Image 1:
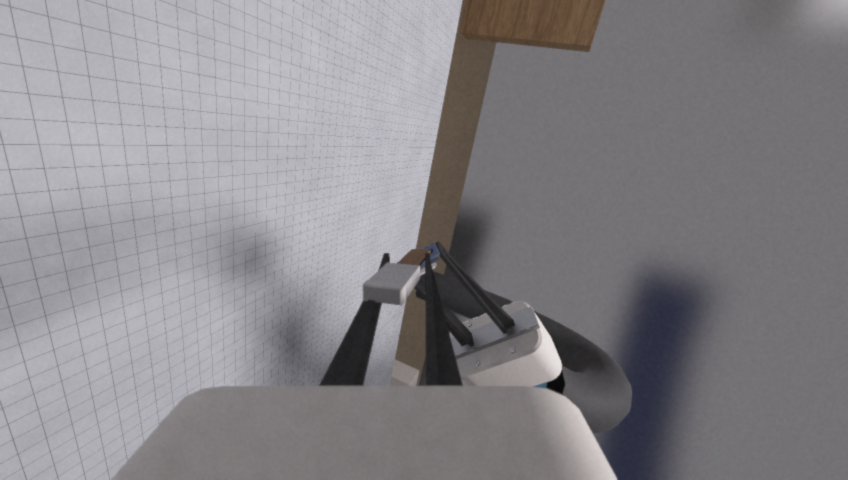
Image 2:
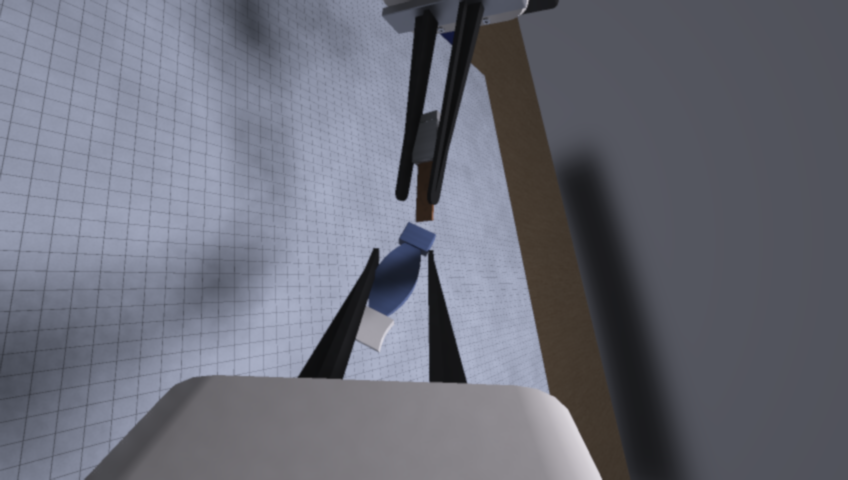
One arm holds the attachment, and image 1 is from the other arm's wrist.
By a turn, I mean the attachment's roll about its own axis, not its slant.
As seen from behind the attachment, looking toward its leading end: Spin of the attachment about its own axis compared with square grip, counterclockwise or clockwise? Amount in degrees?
3° clockwise
